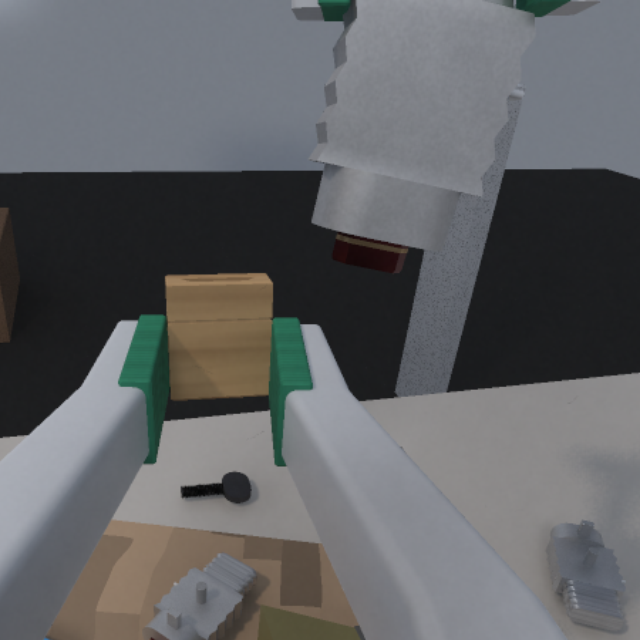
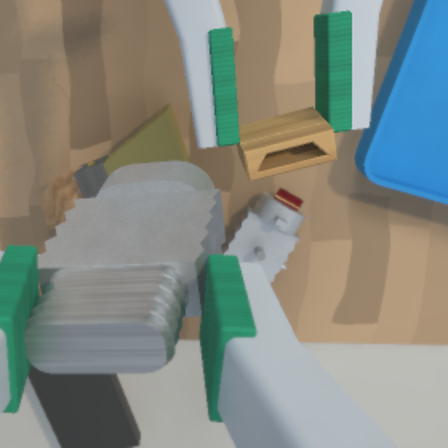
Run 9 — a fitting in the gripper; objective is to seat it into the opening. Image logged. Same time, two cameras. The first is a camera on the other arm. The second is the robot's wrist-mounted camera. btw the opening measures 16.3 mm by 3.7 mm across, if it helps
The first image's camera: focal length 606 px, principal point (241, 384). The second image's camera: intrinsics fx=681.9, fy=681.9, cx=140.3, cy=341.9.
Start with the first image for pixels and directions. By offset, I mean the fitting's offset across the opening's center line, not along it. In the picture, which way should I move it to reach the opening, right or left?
left

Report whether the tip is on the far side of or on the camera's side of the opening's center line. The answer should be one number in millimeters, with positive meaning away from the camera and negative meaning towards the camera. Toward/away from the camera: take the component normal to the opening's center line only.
6

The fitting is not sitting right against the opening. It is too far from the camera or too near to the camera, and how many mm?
Too far from the camera, by 6 mm.

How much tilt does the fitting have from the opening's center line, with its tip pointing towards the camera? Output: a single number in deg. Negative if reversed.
4.7

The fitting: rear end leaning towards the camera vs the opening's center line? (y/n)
no

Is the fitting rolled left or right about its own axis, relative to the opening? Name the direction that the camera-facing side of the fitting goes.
left

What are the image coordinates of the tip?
(367, 267)

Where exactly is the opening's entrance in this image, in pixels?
(218, 278)

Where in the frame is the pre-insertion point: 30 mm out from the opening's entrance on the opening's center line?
(217, 111)

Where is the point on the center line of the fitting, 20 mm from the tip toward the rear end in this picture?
(396, 164)

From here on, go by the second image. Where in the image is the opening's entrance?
(290, 156)

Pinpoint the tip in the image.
(163, 188)

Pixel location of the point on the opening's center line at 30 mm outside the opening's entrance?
(316, 199)

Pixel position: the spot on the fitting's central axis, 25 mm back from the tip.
(142, 236)

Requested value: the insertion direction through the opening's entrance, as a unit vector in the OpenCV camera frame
[0.02, -0.51, 0.86]

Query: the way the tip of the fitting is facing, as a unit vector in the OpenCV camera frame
[0.20, -0.57, 0.79]

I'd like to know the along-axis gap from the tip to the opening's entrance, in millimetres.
2

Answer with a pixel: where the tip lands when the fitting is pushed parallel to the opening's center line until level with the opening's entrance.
(163, 186)

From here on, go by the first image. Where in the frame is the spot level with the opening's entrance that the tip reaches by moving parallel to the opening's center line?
(366, 275)

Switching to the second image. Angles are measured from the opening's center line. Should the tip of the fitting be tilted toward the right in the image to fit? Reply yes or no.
no

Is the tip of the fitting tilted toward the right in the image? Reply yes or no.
yes
